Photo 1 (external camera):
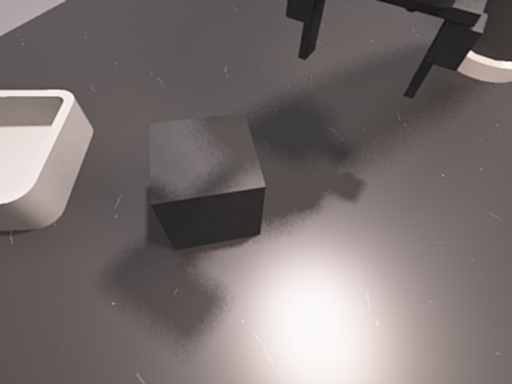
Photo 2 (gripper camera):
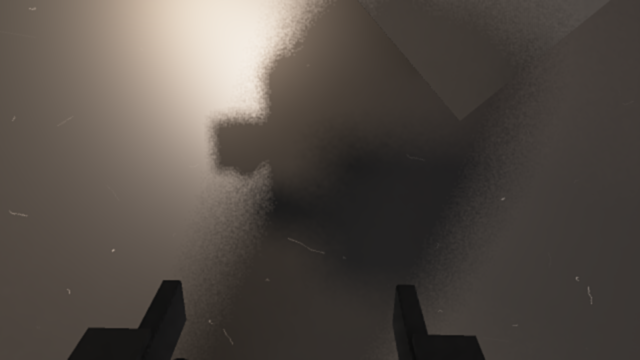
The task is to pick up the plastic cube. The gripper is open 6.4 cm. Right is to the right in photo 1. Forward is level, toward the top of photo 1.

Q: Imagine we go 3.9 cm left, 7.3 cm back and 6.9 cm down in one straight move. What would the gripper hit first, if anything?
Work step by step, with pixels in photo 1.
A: Path of the gripper's tip: (355, 71) to (287, 223)
Height above the table: 8.0 cm to 1.1 cm
After 6.4 cm, a finger hits the plastic cube at (246, 122).
Answer: The plastic cube
